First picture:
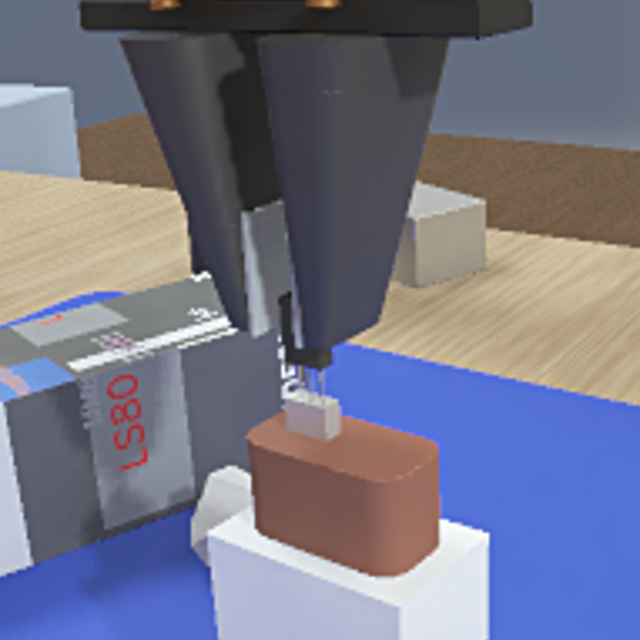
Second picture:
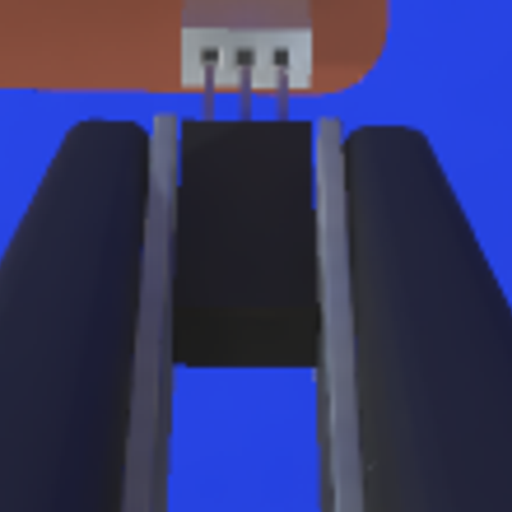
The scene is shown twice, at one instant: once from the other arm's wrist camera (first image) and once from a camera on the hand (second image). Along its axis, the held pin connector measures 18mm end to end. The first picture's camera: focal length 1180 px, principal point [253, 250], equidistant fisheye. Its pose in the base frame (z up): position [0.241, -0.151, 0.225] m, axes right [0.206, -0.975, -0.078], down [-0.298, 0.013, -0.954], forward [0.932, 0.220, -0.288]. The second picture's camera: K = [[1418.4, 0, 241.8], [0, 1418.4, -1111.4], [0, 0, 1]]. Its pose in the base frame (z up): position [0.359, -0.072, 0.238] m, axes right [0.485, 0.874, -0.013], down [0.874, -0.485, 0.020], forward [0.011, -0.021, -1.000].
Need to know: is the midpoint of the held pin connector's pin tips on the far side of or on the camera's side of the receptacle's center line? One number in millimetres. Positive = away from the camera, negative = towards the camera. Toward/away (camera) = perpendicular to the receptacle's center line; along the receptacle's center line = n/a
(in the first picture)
0
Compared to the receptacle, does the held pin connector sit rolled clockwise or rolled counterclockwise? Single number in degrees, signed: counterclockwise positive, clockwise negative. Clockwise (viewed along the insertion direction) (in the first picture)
0.0
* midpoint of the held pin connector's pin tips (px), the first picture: [310, 393]
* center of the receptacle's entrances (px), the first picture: [311, 398]
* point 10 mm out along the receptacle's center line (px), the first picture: [308, 347]
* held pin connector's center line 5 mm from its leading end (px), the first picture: [308, 367]
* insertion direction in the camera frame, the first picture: [0.08, 0.95, 0.29]
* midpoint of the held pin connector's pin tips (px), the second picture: [245, 70]
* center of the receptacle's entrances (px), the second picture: [245, 58]
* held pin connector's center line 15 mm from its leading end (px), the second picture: [245, 282]
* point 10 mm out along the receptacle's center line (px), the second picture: [244, 189]
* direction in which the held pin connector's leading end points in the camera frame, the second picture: [0.00, -0.02, 1.00]
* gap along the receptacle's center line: 1 mm
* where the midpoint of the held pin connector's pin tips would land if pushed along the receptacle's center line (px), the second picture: [245, 56]
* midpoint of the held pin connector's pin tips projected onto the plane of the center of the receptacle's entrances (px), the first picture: [311, 398]
